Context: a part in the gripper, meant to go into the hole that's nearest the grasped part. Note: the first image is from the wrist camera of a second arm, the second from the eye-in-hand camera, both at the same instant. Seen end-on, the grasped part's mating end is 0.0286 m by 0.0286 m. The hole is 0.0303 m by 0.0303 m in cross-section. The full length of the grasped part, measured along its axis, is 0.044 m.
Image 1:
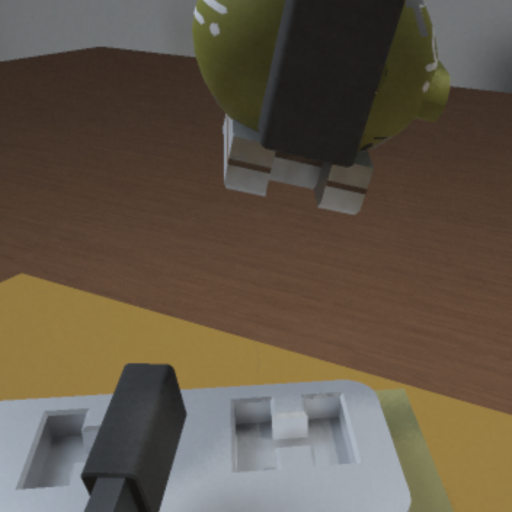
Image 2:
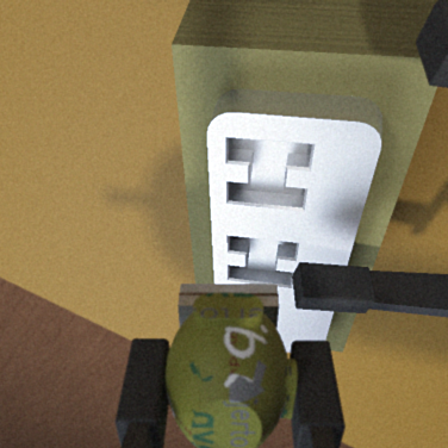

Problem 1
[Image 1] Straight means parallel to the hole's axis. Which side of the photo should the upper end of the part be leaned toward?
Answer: The left.
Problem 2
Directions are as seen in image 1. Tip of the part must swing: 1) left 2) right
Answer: 2
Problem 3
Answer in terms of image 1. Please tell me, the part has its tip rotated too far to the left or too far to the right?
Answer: Too far to the left.
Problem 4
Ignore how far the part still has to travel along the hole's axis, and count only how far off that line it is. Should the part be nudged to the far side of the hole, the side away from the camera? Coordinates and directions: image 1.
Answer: No
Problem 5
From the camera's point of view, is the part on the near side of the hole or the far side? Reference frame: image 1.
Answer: The far side.
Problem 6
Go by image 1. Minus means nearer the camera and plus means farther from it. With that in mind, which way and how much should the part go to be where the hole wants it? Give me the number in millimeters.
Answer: -3 mm
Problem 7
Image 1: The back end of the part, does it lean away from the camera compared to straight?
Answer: No
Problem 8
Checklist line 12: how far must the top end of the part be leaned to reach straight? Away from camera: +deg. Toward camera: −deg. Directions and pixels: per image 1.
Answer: 8°
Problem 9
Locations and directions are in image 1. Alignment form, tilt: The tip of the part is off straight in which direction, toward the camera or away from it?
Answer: The tip is off straight by 8° away from the camera.
